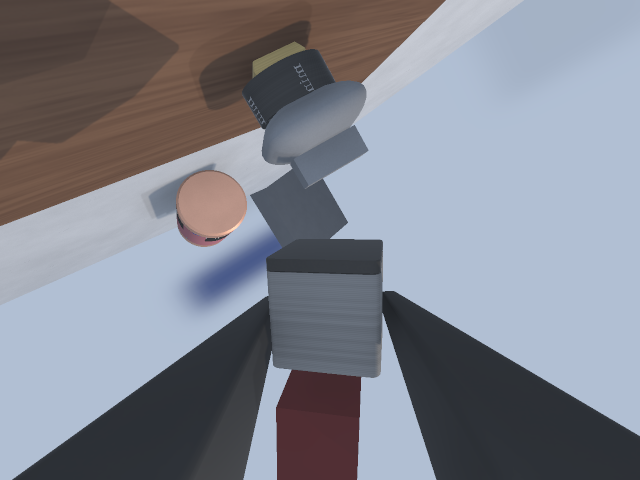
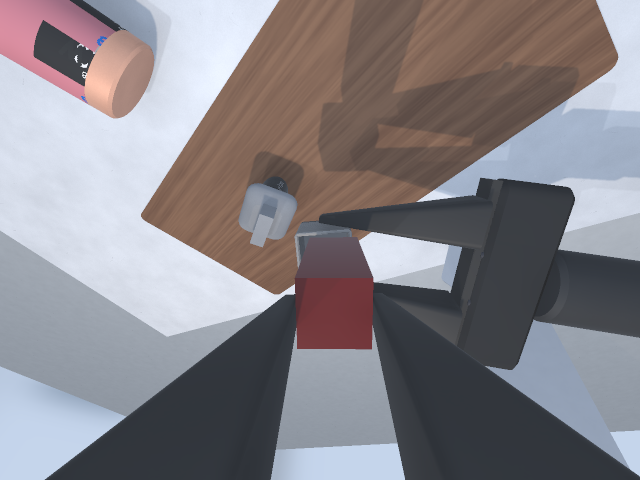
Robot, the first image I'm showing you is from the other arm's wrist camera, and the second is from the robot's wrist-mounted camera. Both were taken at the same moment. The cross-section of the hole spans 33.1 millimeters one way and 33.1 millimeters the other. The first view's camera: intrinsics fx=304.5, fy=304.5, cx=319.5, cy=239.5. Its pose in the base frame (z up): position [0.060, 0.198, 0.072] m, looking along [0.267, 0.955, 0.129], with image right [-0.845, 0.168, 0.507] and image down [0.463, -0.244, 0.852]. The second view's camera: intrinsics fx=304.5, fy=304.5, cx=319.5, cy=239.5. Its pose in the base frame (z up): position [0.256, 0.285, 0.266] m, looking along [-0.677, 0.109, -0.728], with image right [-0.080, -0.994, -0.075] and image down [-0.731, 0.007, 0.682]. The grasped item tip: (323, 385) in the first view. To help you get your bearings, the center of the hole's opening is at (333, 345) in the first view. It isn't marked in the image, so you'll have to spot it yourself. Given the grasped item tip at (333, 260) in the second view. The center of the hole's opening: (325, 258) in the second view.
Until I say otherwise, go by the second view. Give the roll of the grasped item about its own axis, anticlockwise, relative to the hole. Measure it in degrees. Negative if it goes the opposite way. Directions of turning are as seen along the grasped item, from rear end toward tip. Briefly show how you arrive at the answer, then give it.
Across its tip, its midline runs from (310, 260) to (357, 260)
Matched to the hole, that would run from (310, 261) to (357, 258)
So it's rolled about 4° clockwise
Final answer: -4

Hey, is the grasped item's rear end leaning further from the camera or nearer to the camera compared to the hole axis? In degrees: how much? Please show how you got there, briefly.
Tip at (333, 260)
50 mm back along its center line: (333, 289)
If it were straight, that would be at (334, 294)
The difference has a component of 4.6 px nearer to the camera
At about 1.99 px/mm, that's 4.6 / 1.99 = 2.3 mm
Its rear end leans asin(2.3 / 50) = 3° that way, so its tip points further from the camera
Final answer: Nearer, 3 deg

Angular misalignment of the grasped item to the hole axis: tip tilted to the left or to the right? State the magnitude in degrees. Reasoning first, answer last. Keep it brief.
Tip at (333, 260)
50 mm back along its center line: (333, 289)
If it were straight, that would be at (334, 294)
The difference has a component of 0.6 px to the left
At about 2.16 px/mm, that's 0.6 / 2.16 = 0.3 mm
Its rear end leans asin(0.3 / 50) = 0° that way
Final answer: 0 deg

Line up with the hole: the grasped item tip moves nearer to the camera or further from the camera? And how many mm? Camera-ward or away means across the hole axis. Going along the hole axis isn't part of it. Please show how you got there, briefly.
The second view: tip at (333, 260), hole at (325, 258)
The first view: tip at (323, 385), hole at (333, 345)
Let g be the gap along the axis, d the offset away from the second view's camera, and s the offset to the right in the second view
s ≈ 5.5 mm
In the second view it looks 0.5 mm out along the axis: 0.31 g + 0.95 d - 0.04 s = 0.5
In the first view it looks 14.8 mm out along the axis: 0.87 g + 0.05 d + 0.48 s = 14.8
Solving: g = 14.2 mm, d = -3.9 mm
Final answer: Further, 3.9 mm

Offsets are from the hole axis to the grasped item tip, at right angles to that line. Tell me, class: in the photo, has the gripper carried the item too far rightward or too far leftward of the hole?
It has carried it too far rightward.

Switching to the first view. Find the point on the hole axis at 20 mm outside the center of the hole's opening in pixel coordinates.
(334, 390)

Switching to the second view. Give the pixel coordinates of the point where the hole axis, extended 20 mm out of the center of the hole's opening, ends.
(324, 269)

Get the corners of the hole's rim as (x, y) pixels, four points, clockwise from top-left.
(298, 236), (348, 233), (351, 280), (303, 283)

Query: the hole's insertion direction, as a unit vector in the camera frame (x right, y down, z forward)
[0.04, -0.25, 0.97]

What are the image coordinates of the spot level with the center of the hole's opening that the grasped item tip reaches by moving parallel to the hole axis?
(333, 253)

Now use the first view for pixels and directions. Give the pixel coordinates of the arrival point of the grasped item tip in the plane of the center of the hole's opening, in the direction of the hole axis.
(321, 352)

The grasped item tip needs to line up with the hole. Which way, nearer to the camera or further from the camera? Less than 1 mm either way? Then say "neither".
Further

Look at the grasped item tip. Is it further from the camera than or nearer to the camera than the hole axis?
Nearer
